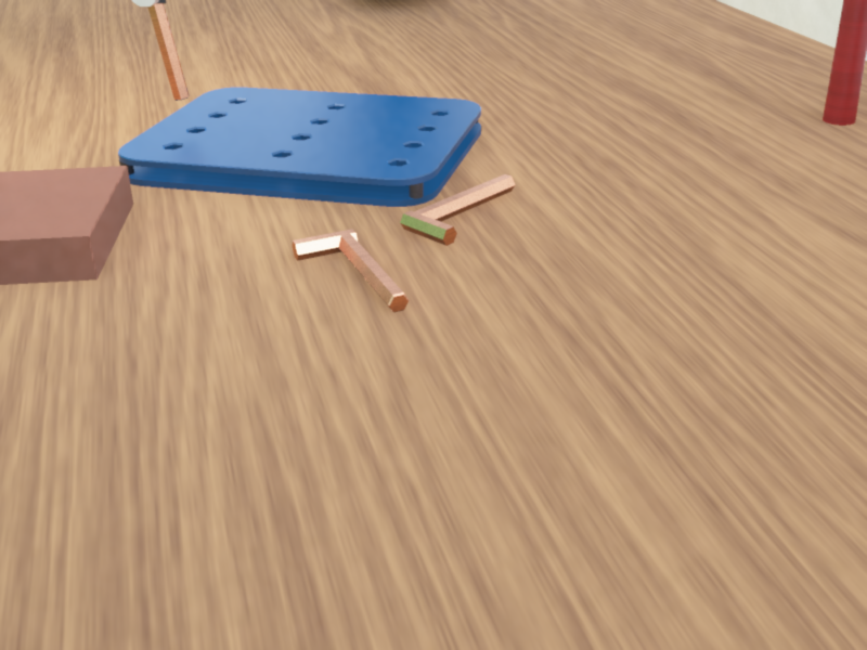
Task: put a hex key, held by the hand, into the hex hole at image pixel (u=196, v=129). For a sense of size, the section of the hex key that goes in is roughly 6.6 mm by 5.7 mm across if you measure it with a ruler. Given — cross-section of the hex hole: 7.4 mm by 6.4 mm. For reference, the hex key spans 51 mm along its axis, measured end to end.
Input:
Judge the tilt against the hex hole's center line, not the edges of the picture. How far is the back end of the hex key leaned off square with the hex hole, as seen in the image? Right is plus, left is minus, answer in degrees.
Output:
-7°
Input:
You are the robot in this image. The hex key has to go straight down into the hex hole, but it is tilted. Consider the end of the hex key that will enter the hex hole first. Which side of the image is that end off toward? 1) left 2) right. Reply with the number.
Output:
2
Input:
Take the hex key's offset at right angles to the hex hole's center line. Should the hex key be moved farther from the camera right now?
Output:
No
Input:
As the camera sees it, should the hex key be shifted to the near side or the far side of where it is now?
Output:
the near side
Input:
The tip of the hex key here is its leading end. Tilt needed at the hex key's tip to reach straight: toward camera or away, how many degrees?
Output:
Away, 6°
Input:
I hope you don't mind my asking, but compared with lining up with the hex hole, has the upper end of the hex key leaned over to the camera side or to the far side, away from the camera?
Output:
Far side
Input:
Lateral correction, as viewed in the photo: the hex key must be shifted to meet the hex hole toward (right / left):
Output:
Right
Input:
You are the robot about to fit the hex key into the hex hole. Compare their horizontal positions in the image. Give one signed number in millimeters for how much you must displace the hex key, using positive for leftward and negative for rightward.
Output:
-4 mm
